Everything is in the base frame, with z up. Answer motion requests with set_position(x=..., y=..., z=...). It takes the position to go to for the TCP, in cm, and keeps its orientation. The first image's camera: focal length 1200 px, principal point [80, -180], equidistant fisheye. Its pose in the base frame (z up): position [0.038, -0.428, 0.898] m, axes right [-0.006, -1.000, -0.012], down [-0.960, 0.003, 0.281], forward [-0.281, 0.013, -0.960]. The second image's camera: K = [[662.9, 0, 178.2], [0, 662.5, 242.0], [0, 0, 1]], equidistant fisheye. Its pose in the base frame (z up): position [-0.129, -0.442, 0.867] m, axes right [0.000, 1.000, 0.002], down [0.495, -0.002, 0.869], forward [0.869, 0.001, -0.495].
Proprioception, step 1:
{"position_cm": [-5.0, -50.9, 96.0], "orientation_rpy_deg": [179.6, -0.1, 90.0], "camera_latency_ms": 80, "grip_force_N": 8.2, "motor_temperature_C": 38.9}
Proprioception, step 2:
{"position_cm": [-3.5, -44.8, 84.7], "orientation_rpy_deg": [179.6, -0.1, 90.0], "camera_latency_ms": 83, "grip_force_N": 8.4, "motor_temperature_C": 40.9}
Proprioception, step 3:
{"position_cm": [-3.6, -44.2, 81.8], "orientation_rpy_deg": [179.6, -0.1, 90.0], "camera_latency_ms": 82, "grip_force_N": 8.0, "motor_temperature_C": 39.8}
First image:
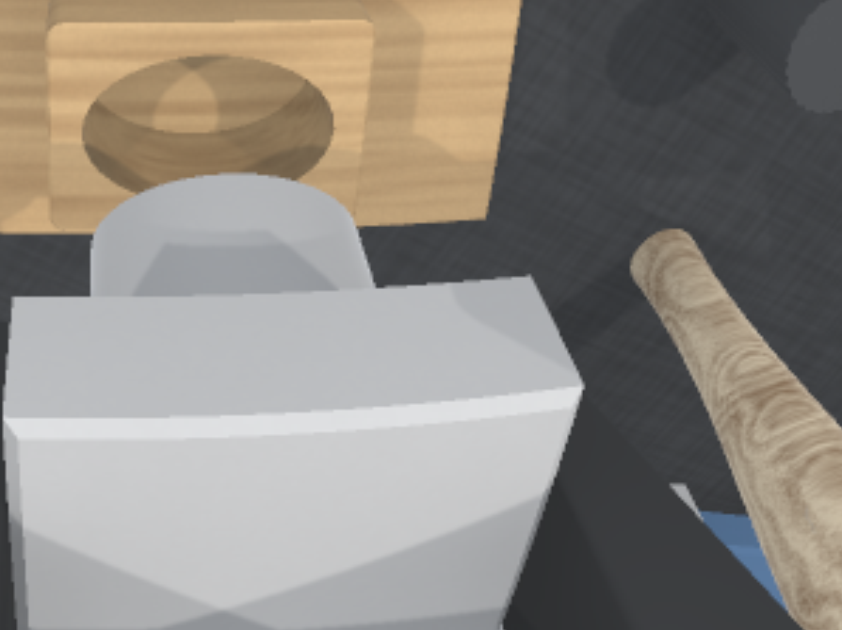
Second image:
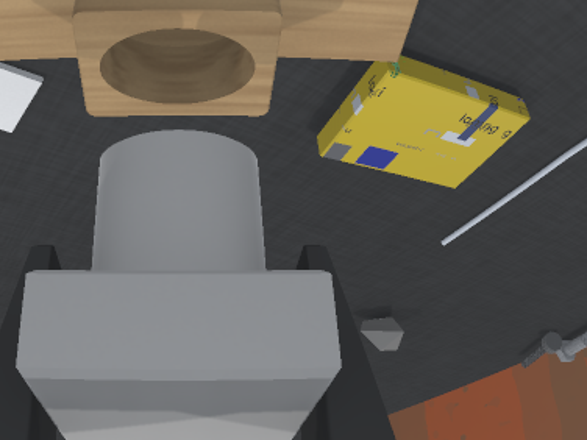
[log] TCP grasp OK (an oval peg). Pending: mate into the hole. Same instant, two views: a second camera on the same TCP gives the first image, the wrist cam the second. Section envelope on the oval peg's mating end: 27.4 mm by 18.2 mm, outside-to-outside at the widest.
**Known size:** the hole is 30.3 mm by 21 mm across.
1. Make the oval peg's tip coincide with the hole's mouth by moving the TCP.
set_position(x=-3.6, y=-44.2, z=79.6)
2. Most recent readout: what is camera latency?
82 ms
